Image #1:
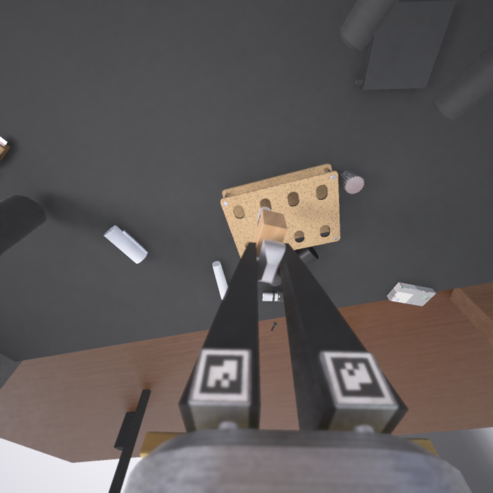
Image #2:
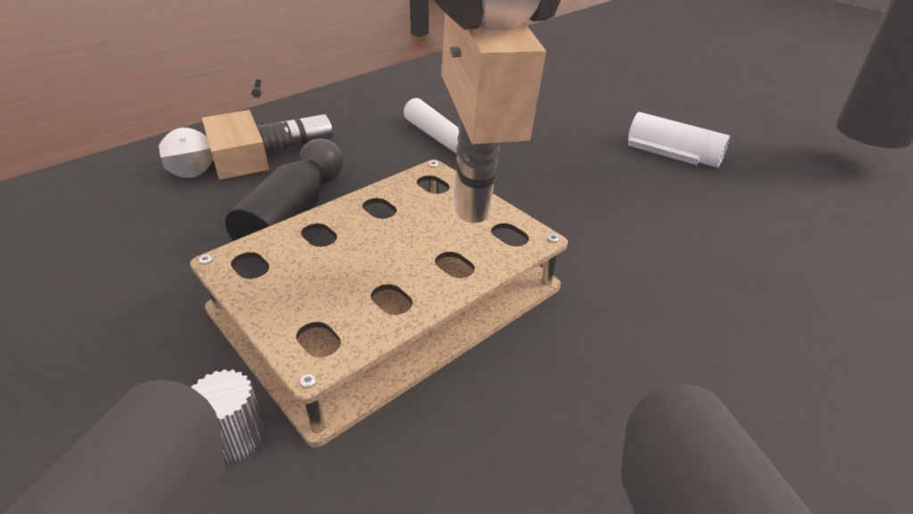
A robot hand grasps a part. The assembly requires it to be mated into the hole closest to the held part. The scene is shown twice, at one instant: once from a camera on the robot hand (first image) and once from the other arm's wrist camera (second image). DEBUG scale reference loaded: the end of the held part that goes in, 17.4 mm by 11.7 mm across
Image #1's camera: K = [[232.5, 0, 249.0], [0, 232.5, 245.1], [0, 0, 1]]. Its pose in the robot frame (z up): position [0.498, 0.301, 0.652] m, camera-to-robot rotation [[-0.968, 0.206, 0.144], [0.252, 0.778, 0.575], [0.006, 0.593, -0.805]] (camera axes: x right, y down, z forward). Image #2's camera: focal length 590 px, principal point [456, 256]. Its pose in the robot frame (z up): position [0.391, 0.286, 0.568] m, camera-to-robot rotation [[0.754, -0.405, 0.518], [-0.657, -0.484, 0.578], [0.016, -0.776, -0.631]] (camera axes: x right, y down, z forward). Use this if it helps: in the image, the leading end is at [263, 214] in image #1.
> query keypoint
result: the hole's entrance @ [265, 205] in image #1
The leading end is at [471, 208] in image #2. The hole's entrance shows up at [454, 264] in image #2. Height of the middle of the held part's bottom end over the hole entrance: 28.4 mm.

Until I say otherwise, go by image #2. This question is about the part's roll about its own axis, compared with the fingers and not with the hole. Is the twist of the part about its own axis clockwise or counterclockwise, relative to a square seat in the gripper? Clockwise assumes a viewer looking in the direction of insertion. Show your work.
Across its leading end, its midline runs from [455, 209] to [485, 207]
Square in the fingers, that would run from [457, 211] to [484, 205]
So it's rolled about 13° clockwise
Final answer: Clockwise
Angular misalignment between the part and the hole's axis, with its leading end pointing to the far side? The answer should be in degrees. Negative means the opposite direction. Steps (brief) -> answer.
If it were straight, the part would be seen about 56° from end-on
It's seen about 52° from end-on
Its rear end leans 56 - 52 = 4° to the near side, so its leading end points to the far side
Final answer: 4
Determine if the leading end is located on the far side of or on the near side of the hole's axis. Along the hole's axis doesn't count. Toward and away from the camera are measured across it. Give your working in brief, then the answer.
Image #2: leading end at [471, 208], hole at [454, 264]
Image #1: leading end at [263, 214], hole at [265, 205]
Let g be the gap along the axis, d the offset away from image #2's camera, and s the offset to the right in image #2
s ≈ 5.5 mm
In image #2 it looks 20.2 mm out along the axis: 0.77 g + 0.64 d - 0.01 s = 20.2
In image #1 it looks -2.8 mm across the axis (right is positive): -0.61 d - 0.79 s = -2.8
Solving: g = 28.4 mm, d = -2.5 mm
Final answer: Near side
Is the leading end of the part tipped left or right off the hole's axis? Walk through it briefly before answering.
Leading end at [471, 208]
50 mm back along its center line: [485, 77]
If it were straight, that would be at [476, 72]
The difference has a component of 9.5 px right
At about 3.31 px/mm, that's 9.5 / 3.31 = 2.9 mm
Its rear end leans asin(2.9 / 50) = 3° that way, so its leading end points left
Final answer: Left
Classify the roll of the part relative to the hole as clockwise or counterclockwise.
Clockwise
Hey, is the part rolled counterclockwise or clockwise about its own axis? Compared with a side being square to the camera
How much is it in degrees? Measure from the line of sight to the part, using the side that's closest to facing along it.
Counterclockwise, 18 degrees
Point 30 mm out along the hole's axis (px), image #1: [267, 219]
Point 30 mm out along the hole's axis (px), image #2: [455, 200]
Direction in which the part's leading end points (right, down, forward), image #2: [-0.07, 0.73, 0.68]
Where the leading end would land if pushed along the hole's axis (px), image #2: [468, 269]
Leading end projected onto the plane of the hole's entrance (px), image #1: [262, 201]
